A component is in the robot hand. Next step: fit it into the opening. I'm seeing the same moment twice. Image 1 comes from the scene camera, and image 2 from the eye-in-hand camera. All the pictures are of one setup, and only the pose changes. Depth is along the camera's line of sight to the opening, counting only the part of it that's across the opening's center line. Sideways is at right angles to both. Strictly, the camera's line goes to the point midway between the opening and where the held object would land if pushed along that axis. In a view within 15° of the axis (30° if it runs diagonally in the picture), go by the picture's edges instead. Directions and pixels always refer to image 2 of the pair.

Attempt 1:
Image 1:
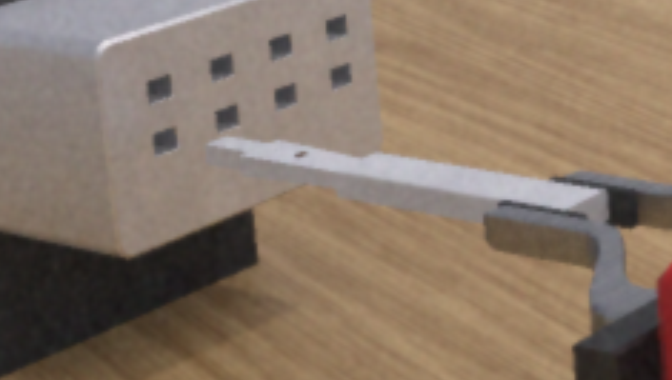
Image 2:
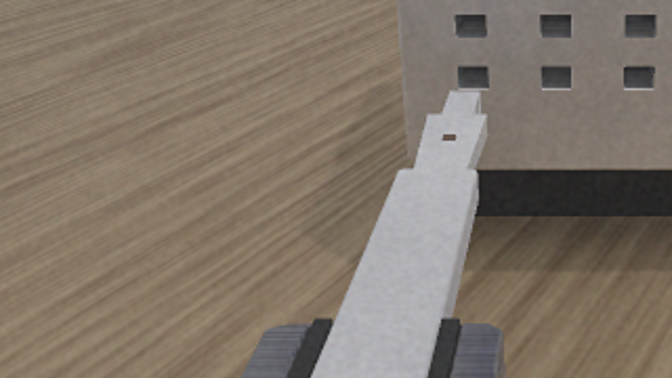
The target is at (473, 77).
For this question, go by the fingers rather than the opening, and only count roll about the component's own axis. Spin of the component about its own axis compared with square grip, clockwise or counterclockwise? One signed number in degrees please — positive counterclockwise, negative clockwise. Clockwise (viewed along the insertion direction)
0
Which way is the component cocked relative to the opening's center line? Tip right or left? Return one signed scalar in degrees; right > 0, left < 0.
0
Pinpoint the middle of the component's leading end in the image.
(465, 101)
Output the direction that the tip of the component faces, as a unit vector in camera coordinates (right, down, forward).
[0.00, -0.37, 0.93]
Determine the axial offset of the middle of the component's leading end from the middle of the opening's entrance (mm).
10.5

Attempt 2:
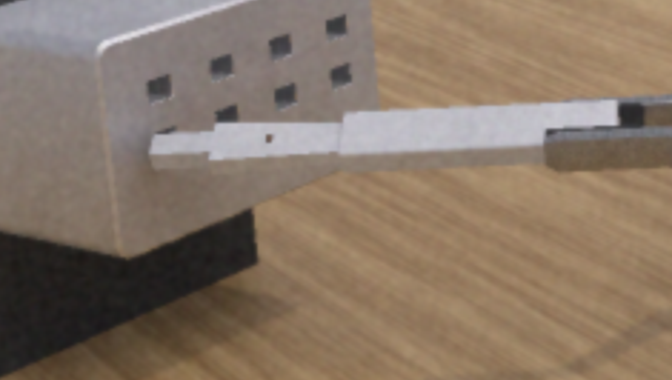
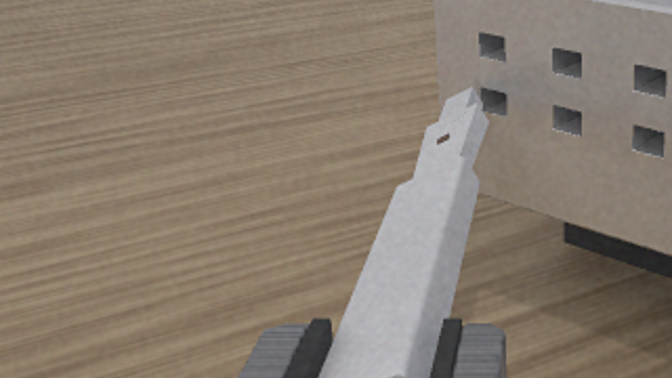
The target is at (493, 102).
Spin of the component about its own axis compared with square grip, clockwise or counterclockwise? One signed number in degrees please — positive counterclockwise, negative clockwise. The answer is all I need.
+27
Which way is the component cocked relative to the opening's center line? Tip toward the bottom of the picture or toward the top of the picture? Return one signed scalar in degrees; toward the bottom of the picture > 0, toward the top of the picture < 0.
-16
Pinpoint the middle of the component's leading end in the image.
(465, 101)
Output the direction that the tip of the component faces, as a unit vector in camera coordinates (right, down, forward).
[0.00, -0.37, 0.93]
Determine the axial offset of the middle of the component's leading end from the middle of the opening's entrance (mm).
1.6

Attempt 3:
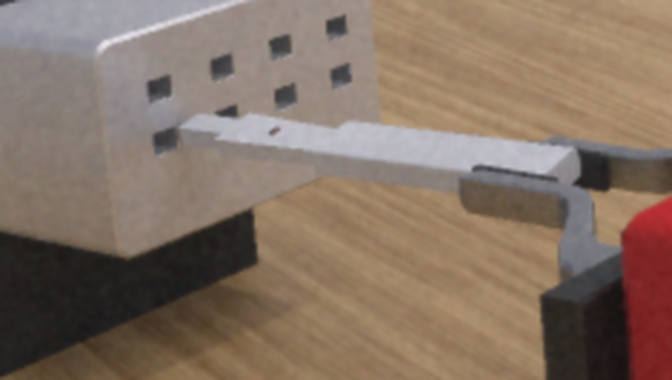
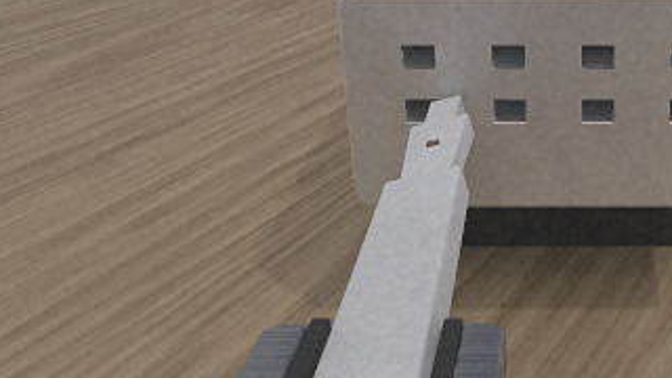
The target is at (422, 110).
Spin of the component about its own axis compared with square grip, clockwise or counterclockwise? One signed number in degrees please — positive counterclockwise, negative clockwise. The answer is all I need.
+14
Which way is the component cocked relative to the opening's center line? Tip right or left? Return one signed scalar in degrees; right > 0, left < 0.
-2
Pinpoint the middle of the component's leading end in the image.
(448, 108)
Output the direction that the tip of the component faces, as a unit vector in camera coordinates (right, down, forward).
[-0.04, -0.35, 0.94]
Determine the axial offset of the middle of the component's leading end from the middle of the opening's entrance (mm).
1.1

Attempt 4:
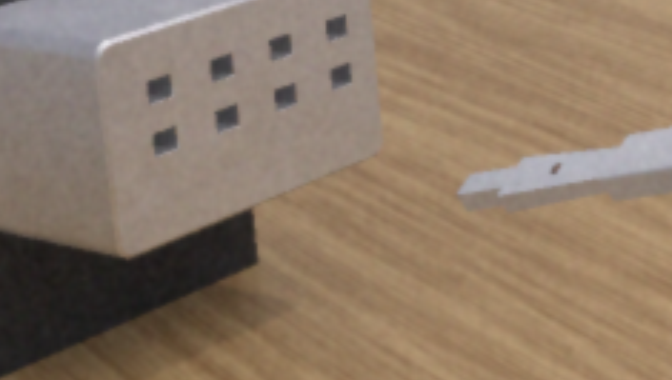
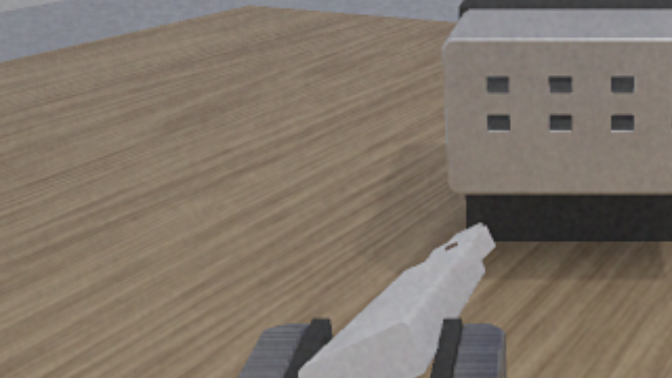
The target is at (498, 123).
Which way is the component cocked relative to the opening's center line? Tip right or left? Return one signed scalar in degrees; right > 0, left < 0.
+5
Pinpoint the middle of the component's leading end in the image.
(472, 238)
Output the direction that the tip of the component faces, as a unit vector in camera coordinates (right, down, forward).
[0.01, -0.02, 1.00]
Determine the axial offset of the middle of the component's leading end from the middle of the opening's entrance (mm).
58.2

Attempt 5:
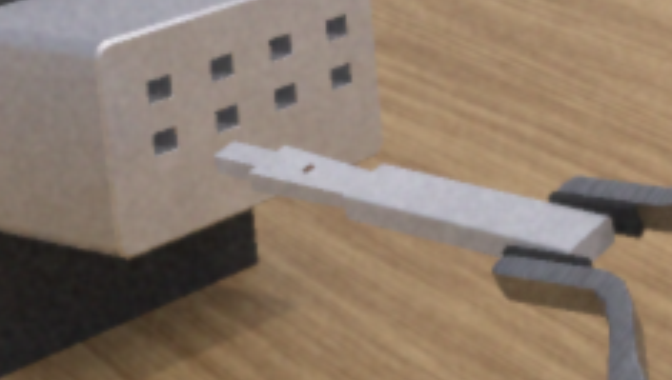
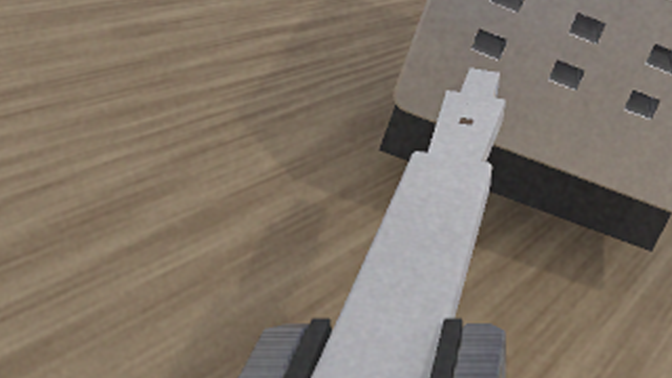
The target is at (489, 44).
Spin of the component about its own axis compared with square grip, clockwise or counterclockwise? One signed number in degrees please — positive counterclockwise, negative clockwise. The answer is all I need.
-9
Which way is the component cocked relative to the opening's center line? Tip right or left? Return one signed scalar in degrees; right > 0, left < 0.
+1
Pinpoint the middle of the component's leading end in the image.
(484, 80)
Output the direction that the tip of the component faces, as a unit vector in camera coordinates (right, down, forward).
[0.04, -0.42, 0.91]
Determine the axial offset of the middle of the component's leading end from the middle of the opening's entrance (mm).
11.5
